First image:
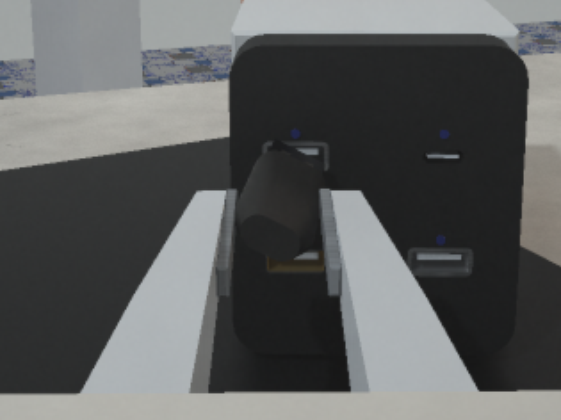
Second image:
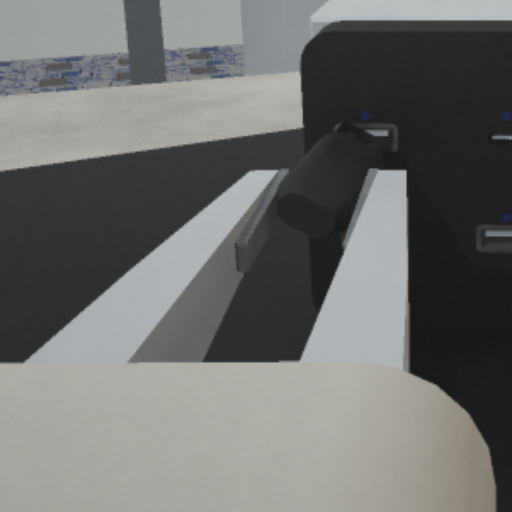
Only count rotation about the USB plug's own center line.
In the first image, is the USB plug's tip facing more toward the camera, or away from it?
away
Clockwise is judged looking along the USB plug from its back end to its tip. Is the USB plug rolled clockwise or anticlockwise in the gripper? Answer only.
clockwise
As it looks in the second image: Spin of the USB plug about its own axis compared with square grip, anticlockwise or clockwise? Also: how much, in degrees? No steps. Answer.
clockwise, 26°
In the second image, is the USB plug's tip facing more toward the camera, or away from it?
away
